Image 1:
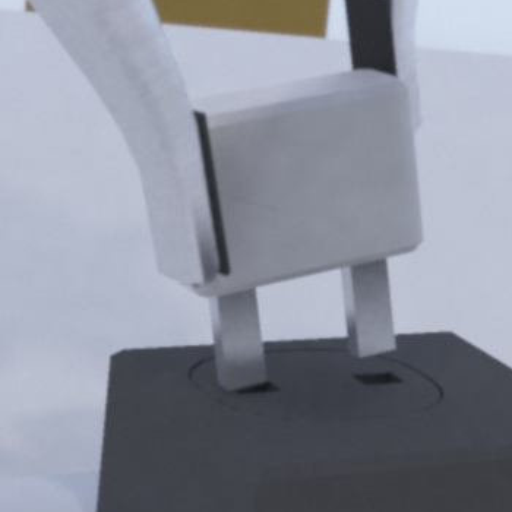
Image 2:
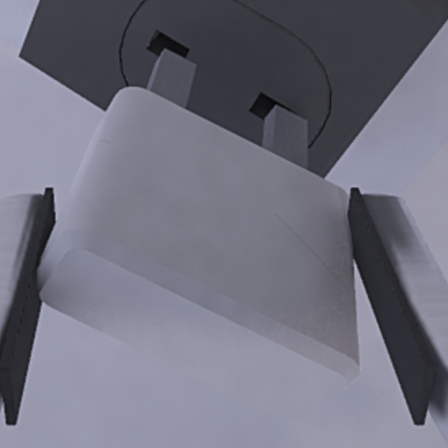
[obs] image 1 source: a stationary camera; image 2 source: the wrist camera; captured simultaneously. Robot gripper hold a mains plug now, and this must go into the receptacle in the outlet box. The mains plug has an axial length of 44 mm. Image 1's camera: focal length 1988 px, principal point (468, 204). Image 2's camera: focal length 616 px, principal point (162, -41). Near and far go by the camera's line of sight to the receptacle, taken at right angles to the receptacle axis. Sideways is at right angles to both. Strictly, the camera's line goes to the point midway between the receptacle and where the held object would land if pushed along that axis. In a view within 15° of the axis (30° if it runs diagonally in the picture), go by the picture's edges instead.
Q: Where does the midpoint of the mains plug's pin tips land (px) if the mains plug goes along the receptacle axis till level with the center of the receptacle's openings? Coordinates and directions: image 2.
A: (235, 81)

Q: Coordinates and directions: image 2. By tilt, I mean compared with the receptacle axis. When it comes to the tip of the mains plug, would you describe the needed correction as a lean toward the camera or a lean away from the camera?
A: Away

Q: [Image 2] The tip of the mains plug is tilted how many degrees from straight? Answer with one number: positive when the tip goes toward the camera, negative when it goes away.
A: +5°

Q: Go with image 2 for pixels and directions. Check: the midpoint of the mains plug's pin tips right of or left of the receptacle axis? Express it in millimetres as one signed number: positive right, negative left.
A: 2.7

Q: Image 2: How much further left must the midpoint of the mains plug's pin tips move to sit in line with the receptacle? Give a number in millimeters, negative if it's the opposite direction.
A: 2.7

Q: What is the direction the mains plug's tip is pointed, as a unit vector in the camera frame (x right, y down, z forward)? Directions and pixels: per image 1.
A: [0.08, 0.96, 0.25]

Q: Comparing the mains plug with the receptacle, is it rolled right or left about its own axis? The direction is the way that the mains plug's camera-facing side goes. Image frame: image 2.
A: Right

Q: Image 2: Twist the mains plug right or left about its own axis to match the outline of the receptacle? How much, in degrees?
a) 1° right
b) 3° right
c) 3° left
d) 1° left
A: c

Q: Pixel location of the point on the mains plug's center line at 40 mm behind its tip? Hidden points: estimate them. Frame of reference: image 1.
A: (281, 117)

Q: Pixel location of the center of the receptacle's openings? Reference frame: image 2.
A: (219, 80)

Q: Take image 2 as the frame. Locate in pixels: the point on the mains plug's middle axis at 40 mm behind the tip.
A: (194, 307)

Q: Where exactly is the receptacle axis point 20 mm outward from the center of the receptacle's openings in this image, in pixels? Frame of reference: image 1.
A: (331, 260)

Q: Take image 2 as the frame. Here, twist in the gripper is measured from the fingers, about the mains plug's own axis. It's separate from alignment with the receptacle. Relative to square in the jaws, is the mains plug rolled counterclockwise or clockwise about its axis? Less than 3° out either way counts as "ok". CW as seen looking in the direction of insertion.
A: Clockwise

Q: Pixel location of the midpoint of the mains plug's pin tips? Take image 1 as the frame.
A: (308, 369)

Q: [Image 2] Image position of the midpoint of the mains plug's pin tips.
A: (231, 90)

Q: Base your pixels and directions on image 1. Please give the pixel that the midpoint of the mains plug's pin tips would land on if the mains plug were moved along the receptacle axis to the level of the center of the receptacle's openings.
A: (306, 387)

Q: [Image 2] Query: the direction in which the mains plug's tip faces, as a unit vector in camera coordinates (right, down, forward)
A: [0.21, -0.48, 0.85]

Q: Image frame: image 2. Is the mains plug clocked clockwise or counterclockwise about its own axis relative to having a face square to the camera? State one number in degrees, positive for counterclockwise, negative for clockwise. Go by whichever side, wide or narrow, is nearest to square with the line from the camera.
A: -20

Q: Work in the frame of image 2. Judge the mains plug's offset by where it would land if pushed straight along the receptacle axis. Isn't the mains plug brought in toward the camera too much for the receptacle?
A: Yes

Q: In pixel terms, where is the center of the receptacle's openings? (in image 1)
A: (317, 382)

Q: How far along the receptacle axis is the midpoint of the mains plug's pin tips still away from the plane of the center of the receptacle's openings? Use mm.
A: 3.0 mm

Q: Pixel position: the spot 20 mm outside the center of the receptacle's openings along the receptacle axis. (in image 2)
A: (184, 144)

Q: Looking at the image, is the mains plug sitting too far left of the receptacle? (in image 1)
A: Yes

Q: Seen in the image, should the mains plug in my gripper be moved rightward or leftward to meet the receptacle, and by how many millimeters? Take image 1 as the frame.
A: Rightward, 1.6 mm
